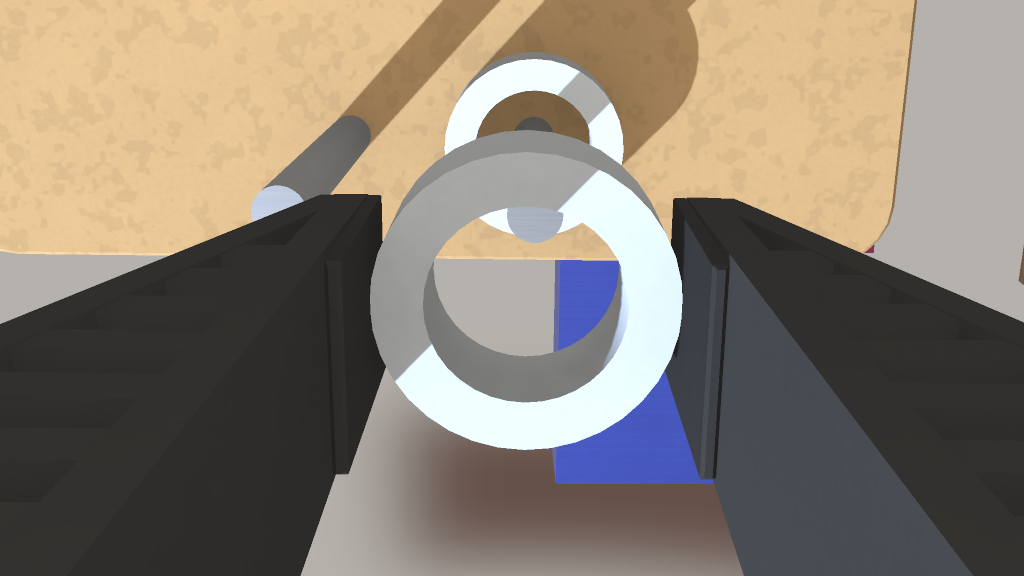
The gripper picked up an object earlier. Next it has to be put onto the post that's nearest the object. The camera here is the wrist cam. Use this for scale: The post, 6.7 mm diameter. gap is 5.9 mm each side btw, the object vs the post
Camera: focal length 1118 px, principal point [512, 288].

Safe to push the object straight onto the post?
Yes. It's lined up and straight, so guide it straight on.
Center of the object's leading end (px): [526, 269]
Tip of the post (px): [535, 215]
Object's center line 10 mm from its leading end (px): [525, 300]
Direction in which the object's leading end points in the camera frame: [0.01, -0.30, 0.95]
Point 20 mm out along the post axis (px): [536, 261]
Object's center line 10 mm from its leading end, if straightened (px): [525, 300]
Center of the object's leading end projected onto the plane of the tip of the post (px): [526, 216]
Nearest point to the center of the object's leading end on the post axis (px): [536, 269]
